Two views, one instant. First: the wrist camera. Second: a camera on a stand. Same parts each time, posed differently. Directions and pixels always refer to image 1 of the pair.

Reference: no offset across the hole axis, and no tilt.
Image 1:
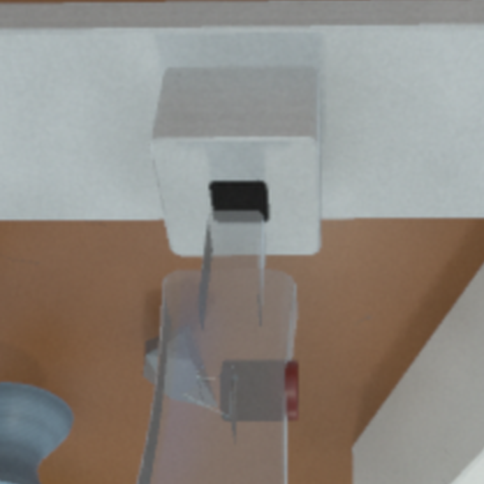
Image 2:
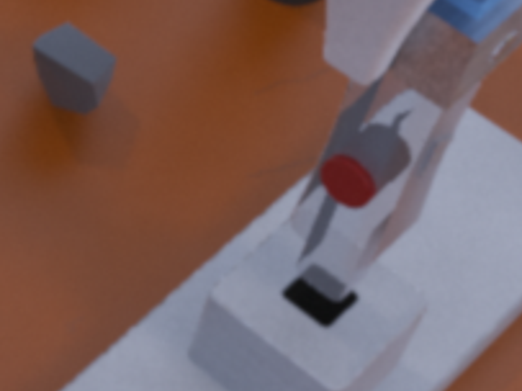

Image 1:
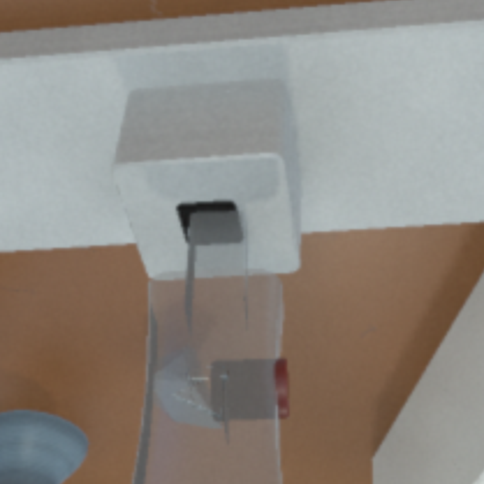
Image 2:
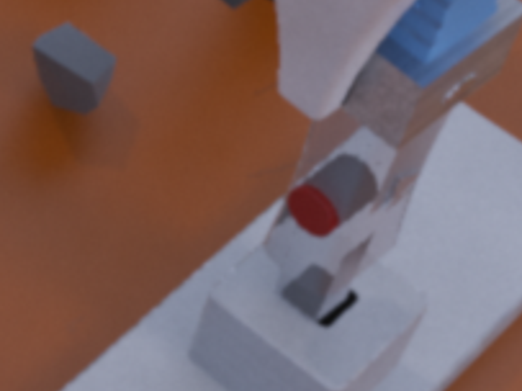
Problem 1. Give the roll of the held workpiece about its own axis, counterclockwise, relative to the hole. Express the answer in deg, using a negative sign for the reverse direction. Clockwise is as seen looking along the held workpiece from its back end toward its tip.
-5
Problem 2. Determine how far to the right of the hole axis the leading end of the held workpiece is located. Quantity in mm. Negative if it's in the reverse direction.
1.4
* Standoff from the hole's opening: 0.3 mm

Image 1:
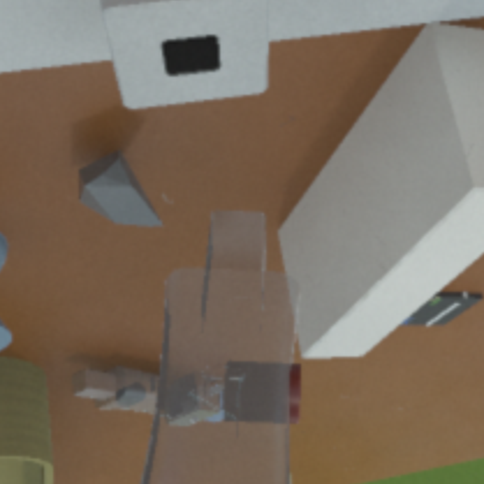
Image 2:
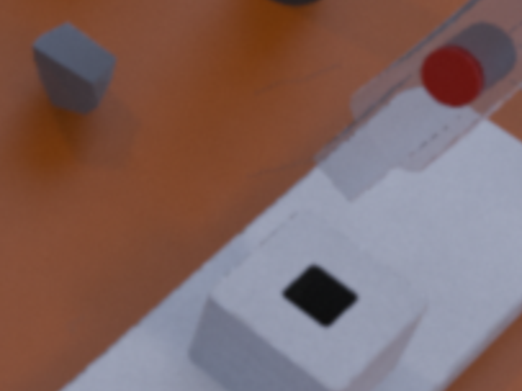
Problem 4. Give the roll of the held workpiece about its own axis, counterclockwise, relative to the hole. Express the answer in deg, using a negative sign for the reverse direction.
-2
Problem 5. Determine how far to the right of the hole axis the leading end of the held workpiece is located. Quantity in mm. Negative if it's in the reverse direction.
2.5
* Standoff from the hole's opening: 26.9 mm

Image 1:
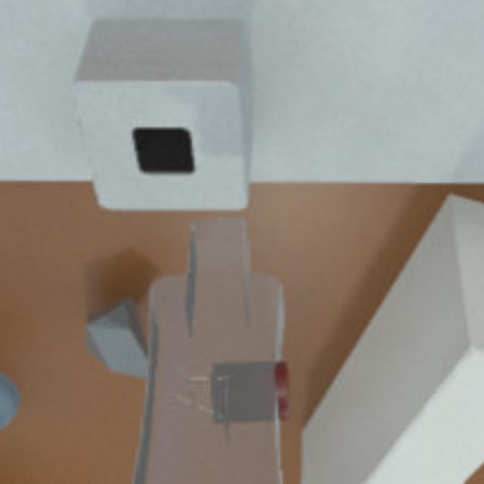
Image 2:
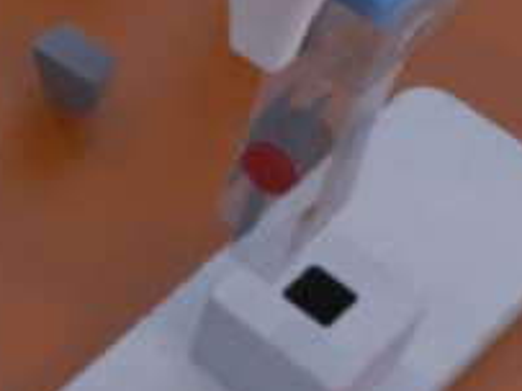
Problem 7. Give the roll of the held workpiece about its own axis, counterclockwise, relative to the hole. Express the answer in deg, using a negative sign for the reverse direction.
1
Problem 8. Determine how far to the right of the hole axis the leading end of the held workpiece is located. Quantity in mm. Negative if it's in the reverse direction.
9.3
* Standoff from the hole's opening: 10.6 mm
